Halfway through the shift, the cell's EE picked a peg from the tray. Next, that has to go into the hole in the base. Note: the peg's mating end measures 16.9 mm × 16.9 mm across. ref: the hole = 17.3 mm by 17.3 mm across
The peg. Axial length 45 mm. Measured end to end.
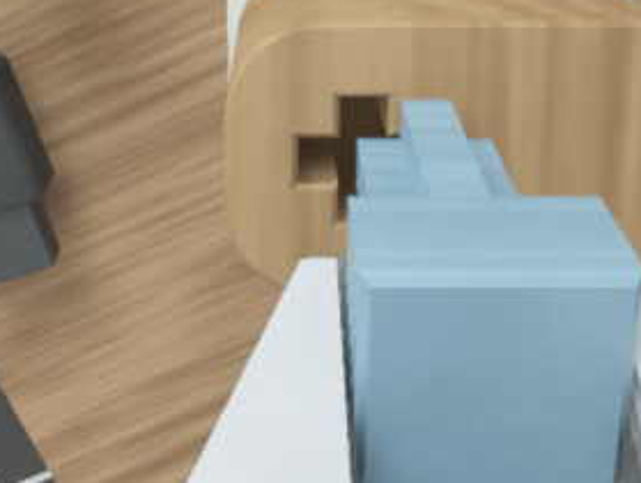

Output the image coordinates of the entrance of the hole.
(363, 162)
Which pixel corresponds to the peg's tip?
(421, 157)
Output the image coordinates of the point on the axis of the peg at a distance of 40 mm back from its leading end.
(482, 358)
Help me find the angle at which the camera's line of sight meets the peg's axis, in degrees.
28 deg
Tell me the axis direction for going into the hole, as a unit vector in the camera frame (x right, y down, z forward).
[-0.01, -0.20, 0.98]
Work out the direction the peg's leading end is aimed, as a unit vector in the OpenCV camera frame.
[0.00, -0.29, 0.96]
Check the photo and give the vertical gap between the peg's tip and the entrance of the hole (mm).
1 mm
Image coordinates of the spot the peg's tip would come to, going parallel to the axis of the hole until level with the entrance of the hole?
(420, 154)
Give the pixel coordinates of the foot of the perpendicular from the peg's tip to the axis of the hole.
(363, 164)
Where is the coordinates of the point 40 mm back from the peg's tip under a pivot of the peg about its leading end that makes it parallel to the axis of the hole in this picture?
(488, 320)
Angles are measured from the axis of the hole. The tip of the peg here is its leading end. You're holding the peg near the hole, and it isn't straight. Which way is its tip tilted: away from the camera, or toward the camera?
toward
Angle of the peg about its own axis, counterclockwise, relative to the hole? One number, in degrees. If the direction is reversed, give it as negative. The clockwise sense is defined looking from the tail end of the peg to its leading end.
0
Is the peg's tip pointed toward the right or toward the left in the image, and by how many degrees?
Toward the right, 2°
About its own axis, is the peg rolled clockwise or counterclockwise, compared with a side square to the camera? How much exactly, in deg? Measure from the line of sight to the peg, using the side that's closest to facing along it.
Clockwise, 18 deg
